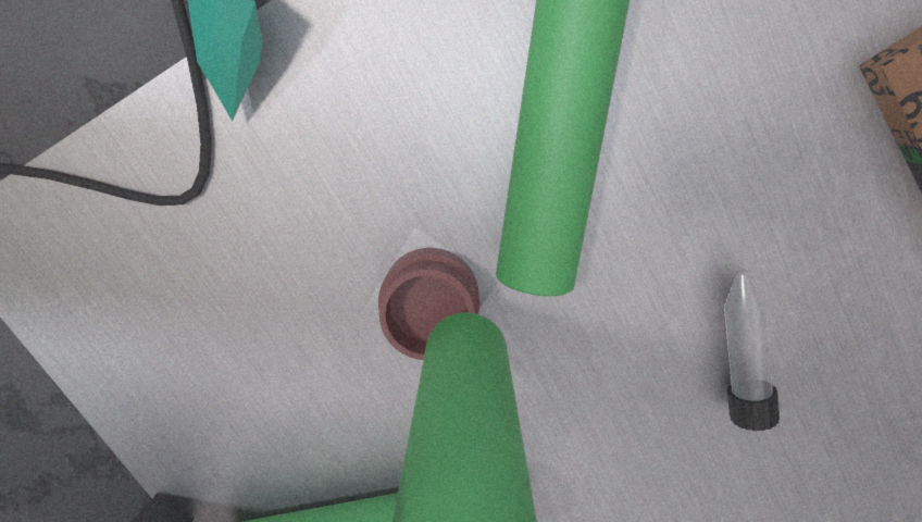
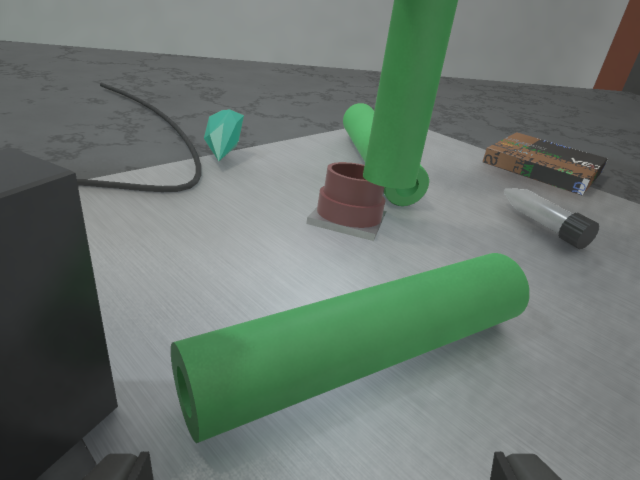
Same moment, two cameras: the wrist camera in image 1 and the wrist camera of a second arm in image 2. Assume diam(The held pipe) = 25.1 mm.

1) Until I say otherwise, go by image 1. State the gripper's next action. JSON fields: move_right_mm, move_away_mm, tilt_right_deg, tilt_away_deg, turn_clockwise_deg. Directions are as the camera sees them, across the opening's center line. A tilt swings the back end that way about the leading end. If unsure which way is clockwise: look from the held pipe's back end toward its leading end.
{"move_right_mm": -12.9, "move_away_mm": -10.5, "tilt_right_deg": 1, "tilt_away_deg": 0, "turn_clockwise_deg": 0}
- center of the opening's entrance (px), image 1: (426,315)
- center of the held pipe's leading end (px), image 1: (466,351)
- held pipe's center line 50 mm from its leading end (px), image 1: (465,434)
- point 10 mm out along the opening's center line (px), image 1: (424,326)
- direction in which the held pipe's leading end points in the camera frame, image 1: [0.01, -0.22, 0.97]
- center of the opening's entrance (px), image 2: (356,171)
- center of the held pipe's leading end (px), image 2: (389,179)
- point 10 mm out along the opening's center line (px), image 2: (360,151)
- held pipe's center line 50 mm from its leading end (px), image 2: (411,67)
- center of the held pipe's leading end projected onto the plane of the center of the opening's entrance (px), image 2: (388,180)
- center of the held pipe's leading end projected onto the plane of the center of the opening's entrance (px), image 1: (466,350)
